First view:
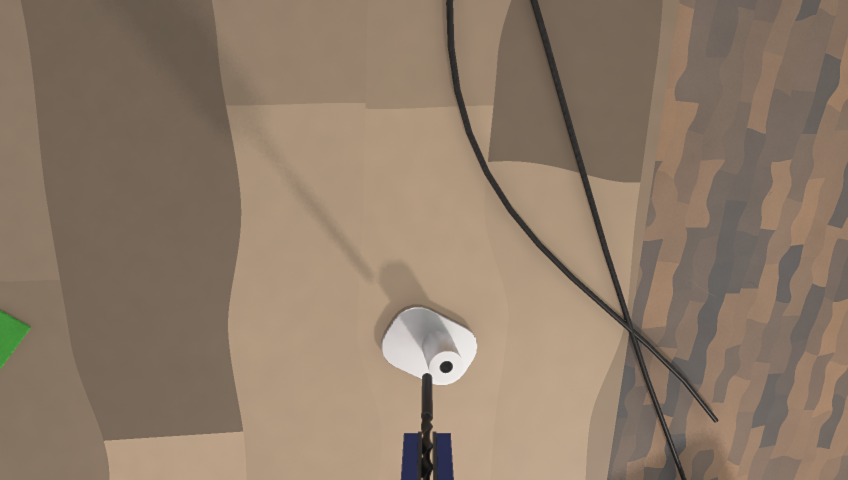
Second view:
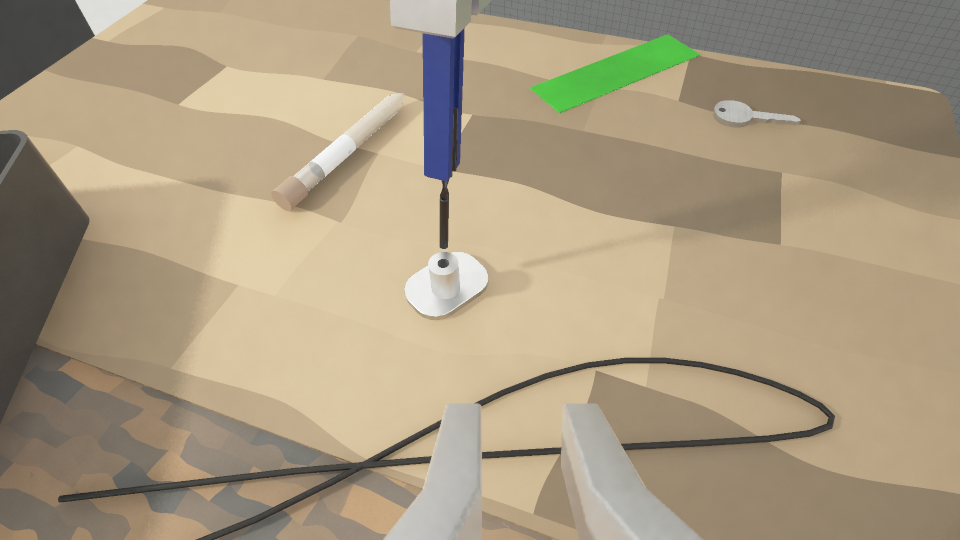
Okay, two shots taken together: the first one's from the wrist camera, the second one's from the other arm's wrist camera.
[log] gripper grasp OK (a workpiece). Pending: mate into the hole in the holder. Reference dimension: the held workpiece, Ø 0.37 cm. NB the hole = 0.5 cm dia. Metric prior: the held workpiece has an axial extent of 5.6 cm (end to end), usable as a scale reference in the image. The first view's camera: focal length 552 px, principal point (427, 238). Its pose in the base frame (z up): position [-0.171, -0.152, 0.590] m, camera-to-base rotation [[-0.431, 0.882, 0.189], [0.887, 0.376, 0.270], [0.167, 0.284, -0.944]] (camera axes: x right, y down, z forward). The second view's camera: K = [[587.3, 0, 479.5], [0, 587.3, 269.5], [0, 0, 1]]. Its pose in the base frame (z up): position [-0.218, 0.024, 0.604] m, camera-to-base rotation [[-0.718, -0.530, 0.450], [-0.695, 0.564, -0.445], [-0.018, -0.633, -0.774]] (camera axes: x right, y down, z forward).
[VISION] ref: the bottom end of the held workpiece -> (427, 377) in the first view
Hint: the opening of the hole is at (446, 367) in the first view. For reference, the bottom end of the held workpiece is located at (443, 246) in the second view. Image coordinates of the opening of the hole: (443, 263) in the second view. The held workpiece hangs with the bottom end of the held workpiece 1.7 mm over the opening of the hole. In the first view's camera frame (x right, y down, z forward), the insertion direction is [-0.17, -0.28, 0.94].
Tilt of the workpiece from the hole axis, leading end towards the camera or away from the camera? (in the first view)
away

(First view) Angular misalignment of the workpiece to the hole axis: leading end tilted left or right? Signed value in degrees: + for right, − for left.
8.8

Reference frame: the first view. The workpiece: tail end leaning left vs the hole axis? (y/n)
yes
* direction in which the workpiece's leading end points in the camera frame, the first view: [0.00, -0.27, 0.96]
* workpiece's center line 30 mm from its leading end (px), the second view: (444, 187)
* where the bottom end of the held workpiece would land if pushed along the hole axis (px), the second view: (443, 249)
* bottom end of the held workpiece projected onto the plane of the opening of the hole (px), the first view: (426, 374)

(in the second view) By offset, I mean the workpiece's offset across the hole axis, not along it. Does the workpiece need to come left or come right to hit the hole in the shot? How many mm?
Left, 1 mm

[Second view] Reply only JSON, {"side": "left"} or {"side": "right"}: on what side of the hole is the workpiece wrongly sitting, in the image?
{"side": "right"}
